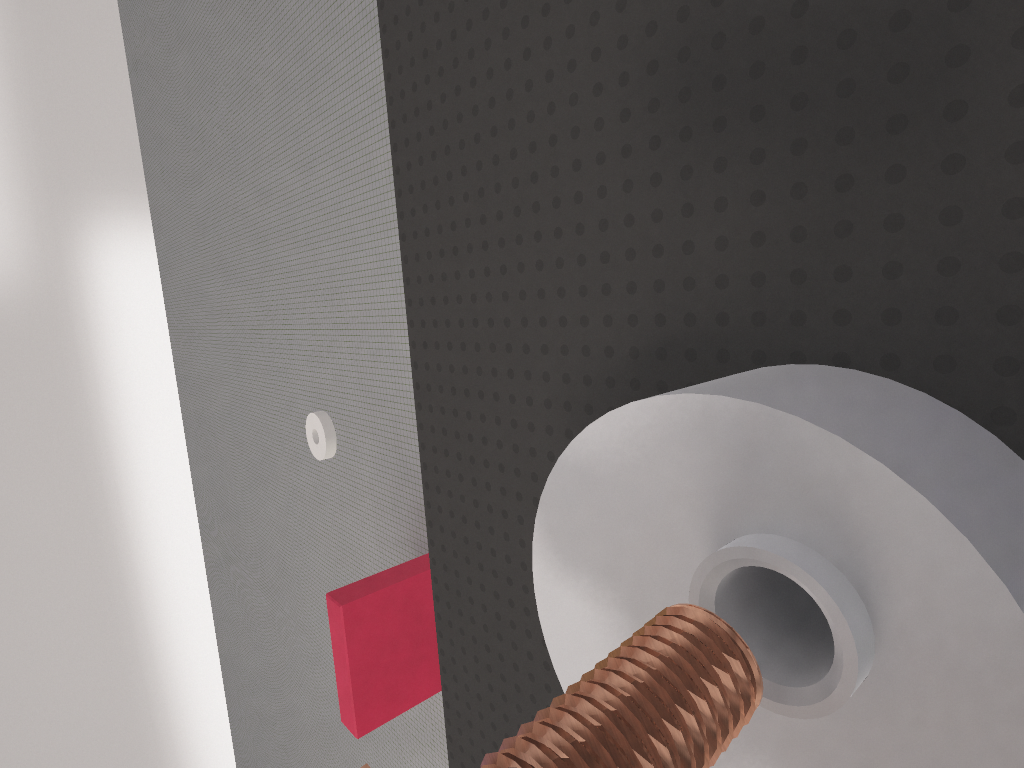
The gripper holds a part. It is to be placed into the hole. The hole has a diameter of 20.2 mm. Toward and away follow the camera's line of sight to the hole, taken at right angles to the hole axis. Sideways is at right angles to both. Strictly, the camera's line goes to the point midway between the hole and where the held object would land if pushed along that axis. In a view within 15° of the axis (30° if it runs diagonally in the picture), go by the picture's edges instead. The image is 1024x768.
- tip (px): x=707, y=657
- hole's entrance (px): x=764, y=630
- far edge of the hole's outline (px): x=729, y=659
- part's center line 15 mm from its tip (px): x=653, y=711
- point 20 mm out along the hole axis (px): x=696, y=689
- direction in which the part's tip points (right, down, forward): [0.74, -0.24, 0.63]
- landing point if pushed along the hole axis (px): x=731, y=637
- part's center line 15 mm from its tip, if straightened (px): x=652, y=702
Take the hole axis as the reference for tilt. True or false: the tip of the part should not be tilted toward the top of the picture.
True
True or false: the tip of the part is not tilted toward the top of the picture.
False
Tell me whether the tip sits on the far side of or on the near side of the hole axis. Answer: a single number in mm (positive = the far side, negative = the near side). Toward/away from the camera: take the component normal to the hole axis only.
6.4
